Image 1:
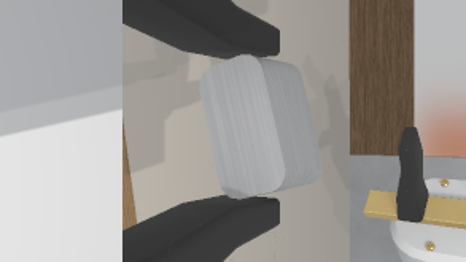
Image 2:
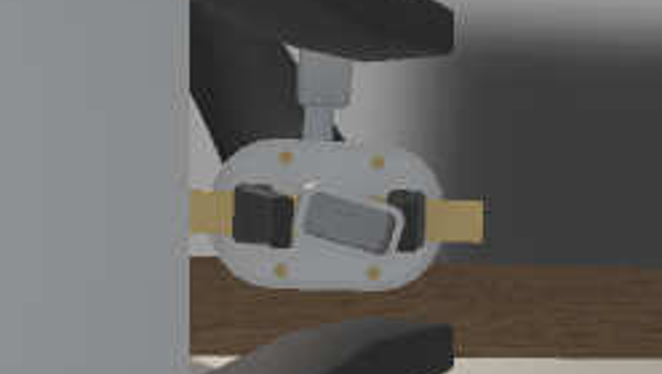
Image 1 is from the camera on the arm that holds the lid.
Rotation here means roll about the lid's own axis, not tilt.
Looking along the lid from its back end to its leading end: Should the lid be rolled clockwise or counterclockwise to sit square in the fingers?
Clockwise
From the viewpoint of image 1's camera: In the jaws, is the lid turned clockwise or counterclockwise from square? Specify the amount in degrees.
15° counterclockwise
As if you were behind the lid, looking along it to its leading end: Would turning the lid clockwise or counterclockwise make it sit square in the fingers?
Clockwise
